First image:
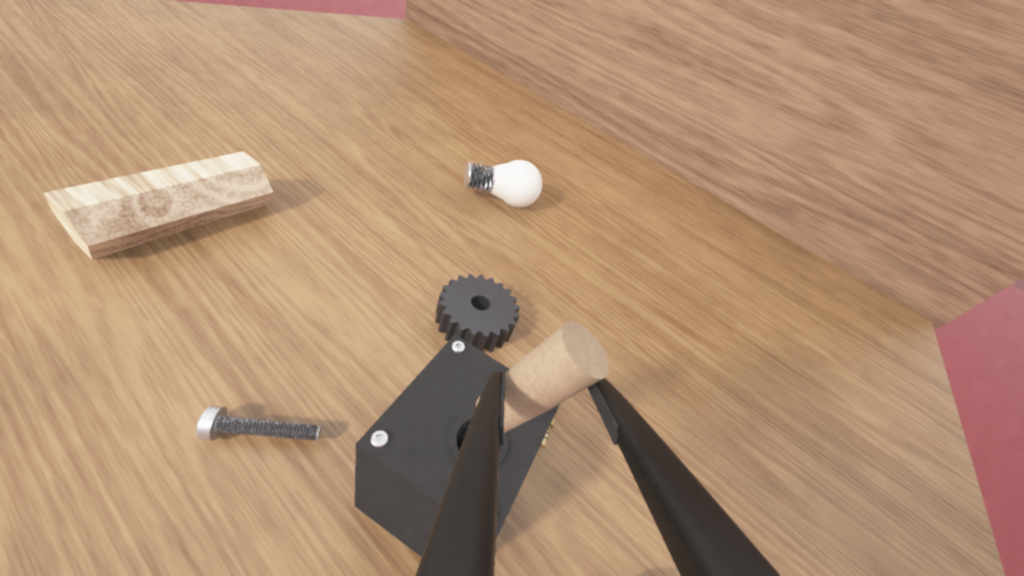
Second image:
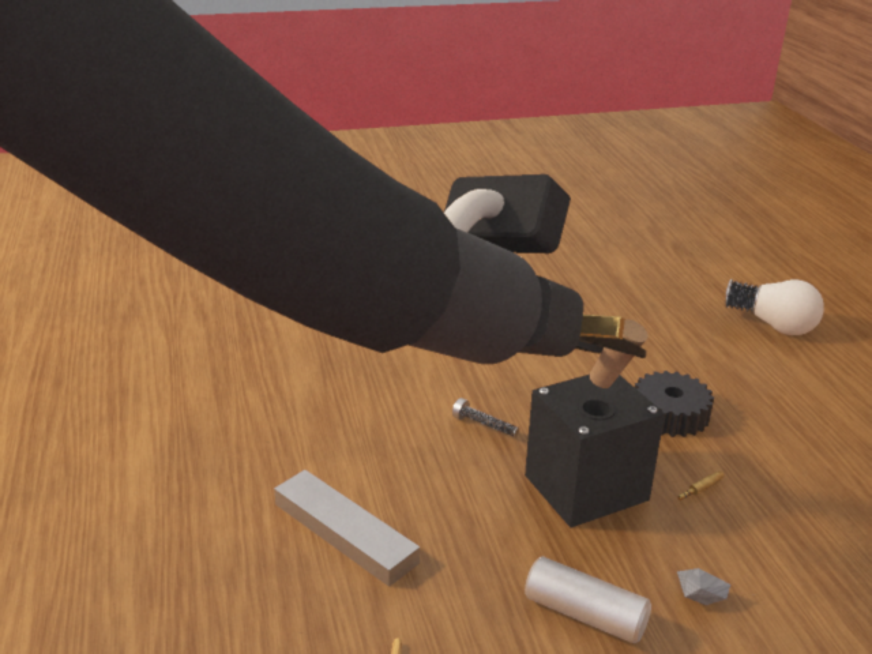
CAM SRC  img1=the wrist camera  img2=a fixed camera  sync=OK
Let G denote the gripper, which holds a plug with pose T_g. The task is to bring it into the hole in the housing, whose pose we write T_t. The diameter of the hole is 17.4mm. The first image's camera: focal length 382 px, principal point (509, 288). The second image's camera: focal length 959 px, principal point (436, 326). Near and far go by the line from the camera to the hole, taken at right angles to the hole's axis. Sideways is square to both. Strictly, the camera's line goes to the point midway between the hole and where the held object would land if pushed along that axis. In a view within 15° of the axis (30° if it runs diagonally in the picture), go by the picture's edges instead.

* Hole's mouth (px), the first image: (479, 440)
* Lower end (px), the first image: (493, 413)
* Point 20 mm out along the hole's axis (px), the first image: (492, 415)
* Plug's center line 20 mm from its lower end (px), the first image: (532, 386)
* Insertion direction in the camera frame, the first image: [-0.28, 0.69, 0.67]
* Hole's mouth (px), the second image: (596, 407)
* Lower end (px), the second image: (600, 379)
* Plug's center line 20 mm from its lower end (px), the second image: (615, 357)
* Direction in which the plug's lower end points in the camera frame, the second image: [-0.33, 0.69, 0.64]
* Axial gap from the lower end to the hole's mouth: 21.3 mm
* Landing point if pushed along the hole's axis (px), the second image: (596, 407)
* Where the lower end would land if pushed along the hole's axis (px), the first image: (479, 439)
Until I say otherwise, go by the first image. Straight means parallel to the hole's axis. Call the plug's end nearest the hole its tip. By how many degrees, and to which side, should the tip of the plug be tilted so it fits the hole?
19° to the right
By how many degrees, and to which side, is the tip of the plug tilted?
19° to the left
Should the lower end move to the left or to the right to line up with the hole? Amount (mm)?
0.0 mm
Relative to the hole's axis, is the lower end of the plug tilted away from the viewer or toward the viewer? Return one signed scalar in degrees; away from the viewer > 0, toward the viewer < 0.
-11
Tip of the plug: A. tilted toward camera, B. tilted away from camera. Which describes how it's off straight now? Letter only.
A
